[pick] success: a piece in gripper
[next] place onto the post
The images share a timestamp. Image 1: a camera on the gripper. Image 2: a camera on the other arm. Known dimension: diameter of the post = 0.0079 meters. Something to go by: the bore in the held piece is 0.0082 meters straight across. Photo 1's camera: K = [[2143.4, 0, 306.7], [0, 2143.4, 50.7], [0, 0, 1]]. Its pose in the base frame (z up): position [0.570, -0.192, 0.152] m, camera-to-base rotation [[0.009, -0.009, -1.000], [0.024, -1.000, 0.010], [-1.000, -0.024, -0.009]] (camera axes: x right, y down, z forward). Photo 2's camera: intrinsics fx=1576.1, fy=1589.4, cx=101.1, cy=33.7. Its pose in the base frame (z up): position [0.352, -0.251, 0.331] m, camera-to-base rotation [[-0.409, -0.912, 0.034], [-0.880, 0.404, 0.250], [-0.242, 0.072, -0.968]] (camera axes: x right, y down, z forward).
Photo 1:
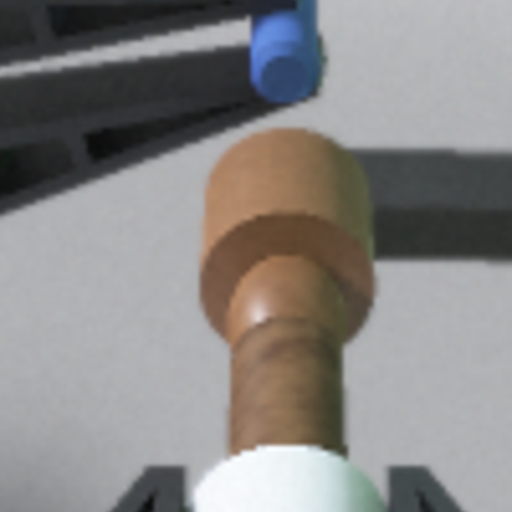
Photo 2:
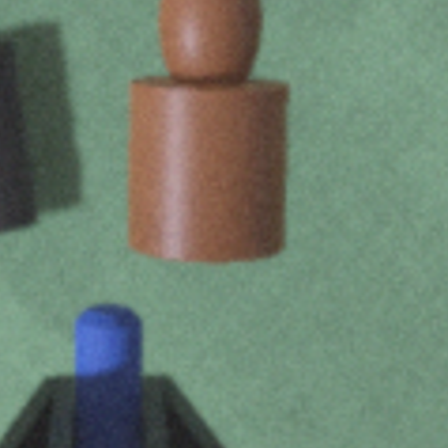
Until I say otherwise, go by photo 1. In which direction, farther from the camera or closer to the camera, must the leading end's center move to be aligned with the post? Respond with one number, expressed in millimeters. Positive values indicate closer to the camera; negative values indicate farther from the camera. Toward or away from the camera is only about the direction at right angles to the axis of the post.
11.4
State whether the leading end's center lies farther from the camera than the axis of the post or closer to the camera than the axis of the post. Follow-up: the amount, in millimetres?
Farther, 11.4 mm
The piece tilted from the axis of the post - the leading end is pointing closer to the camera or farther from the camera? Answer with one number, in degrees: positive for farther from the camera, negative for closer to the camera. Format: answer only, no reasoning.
0
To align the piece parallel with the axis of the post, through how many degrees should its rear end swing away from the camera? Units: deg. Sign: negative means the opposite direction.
0
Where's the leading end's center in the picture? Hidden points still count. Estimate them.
[287, 199]
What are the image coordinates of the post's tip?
[284, 76]
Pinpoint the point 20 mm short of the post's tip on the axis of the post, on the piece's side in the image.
[284, 159]
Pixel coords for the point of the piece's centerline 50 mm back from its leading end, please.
[287, 469]
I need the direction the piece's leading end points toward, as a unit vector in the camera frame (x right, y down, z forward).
[-0.01, -0.43, 0.90]
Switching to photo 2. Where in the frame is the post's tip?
[109, 309]
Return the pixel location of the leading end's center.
[205, 246]
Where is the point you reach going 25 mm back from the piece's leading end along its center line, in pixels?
[210, 30]
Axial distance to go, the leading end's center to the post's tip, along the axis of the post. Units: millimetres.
7.9 mm
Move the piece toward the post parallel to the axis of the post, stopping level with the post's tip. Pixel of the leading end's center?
[205, 314]
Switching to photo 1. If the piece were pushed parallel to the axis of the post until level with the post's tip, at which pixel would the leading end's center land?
[287, 165]
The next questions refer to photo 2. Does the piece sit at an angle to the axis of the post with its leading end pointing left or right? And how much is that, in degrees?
0°
